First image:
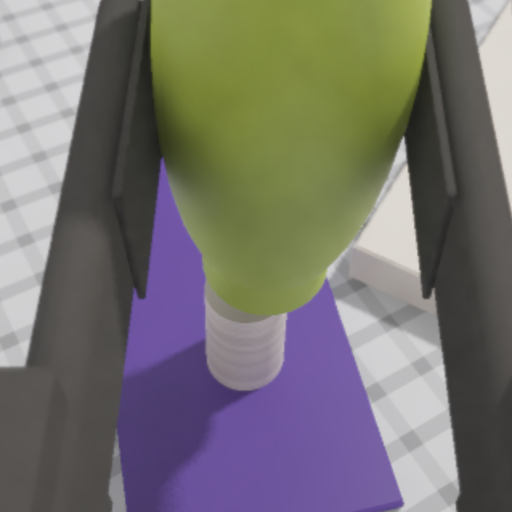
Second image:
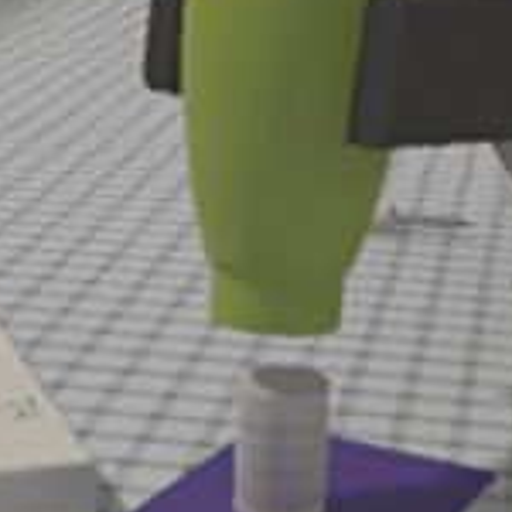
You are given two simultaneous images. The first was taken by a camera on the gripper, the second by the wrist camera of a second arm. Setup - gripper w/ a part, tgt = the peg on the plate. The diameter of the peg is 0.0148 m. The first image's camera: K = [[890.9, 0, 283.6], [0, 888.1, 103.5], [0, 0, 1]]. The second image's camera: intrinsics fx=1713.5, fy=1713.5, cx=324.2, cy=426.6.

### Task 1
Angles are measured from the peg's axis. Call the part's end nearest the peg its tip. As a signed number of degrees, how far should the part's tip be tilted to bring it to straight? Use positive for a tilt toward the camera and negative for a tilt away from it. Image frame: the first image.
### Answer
+6°
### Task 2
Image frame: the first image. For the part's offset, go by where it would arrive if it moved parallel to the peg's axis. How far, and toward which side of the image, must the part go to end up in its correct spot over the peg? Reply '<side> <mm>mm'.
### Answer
left 3mm
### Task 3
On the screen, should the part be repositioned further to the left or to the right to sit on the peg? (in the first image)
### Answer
It should be repositioned further to the left.
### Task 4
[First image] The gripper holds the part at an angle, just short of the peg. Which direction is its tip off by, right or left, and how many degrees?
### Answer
Left, 2 degrees
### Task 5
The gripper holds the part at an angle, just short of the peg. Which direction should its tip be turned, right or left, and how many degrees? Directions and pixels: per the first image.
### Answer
Right, 2 degrees
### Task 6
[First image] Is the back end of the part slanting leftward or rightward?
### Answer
It slants rightward.
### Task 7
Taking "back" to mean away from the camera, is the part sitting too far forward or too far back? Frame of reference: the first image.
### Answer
too far forward
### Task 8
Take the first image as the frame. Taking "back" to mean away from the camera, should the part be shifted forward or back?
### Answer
back
